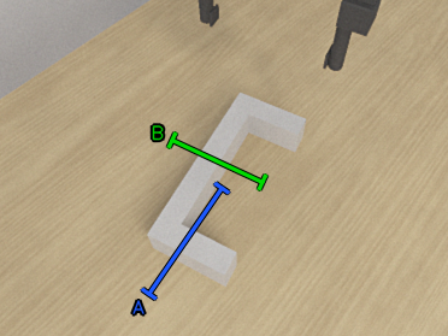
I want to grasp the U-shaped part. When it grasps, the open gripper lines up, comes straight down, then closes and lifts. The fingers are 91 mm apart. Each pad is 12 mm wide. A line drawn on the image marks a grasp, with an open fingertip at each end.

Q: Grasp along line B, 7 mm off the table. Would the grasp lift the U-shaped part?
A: Yes
